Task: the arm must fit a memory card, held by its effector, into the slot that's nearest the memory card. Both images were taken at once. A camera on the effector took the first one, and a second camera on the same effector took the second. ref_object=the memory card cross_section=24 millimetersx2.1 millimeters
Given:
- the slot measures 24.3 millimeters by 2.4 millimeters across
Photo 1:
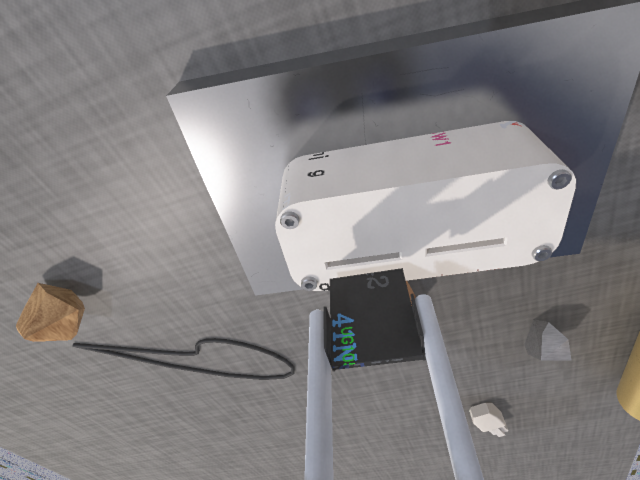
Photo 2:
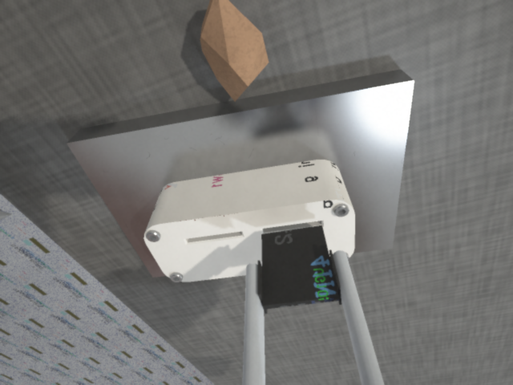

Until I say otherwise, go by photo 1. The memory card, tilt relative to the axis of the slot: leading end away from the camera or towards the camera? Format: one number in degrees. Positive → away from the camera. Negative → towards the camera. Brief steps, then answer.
Leading end at (366, 275)
30 mm back along its center line: (376, 356)
If it were straight, that would be at (376, 356)
The difference has a component of 0.0 px towards the camera
At about 2.13 px/mm, that's 0.0 / 2.13 = 0.0 mm
Its tail end leans asin(0.0 / 30) = 0° that way
So: 0

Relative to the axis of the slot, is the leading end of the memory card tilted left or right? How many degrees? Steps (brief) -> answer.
Leading end at (366, 275)
30 mm back along its center line: (376, 356)
If it were straight, that would be at (376, 356)
The difference has a component of 0.0 px right
At about 3.78 px/mm, that's 0.0 / 3.78 = 0.0 mm
Its tail end leans asin(0.0 / 30) = 0° that way
So: 0 deg

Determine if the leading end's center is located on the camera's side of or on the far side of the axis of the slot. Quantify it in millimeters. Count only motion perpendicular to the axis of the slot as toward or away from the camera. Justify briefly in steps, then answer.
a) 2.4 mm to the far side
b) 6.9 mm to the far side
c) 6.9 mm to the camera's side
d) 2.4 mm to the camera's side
Photo 1: leading end at (366, 275), slot at (363, 261)
Photo 2: leading end at (291, 231), slot at (292, 227)
Let g be the gap along the axis, d the offset away from photo 1's camera, and s the offset to the right in photo 1
s ≈ 0.3 mm
In photo 1 it looks 4.7 mm out along the axis: 0.69 g + 0.72 d = 4.7
In photo 2 it looks 1.3 mm out along the axis: 0.7 g - 0.71 d = 1.3
Solving: g = 4.3 mm, d = 2.4 mm
So: a

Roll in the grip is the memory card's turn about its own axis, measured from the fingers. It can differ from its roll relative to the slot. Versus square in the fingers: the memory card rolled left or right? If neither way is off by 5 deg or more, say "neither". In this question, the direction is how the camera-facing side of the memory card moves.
neither

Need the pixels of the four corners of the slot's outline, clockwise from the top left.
(326, 263), (399, 253), (400, 258), (327, 268)

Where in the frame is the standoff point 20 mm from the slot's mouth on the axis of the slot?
(369, 308)

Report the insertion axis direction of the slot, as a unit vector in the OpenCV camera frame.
[0.00, -0.63, 0.78]

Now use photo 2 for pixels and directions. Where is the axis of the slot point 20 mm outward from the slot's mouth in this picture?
(297, 266)

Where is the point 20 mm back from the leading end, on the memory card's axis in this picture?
(296, 272)

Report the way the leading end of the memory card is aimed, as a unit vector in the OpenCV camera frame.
[0.00, -0.63, 0.78]

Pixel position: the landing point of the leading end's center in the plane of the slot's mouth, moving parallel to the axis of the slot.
(290, 223)

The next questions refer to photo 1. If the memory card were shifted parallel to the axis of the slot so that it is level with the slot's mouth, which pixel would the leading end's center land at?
(364, 266)
